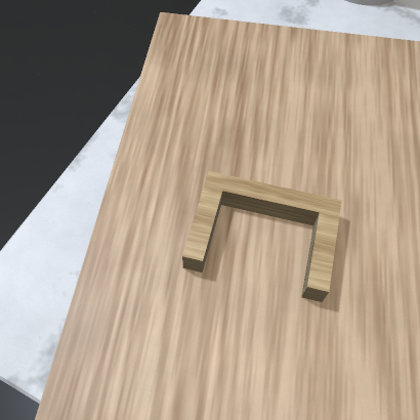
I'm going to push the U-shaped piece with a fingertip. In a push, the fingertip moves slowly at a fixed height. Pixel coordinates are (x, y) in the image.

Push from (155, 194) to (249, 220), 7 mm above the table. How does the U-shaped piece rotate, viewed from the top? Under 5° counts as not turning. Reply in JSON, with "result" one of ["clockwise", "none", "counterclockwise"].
{"result": "none"}
